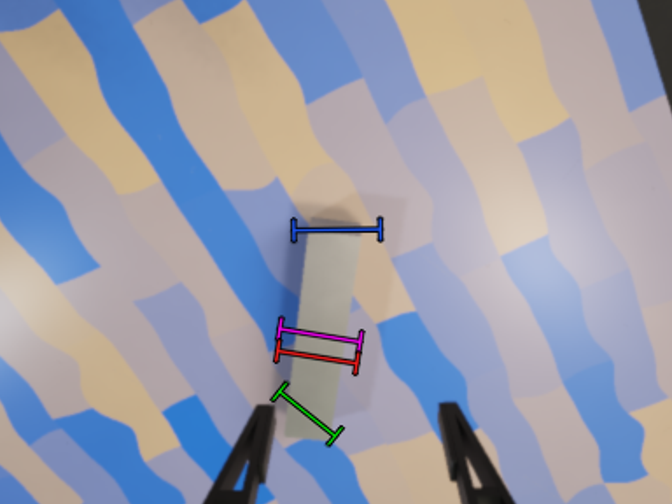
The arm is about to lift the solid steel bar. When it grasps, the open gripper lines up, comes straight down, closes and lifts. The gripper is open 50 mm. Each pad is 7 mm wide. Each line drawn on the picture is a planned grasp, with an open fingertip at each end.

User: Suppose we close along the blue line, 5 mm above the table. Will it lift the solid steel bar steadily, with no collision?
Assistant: No.
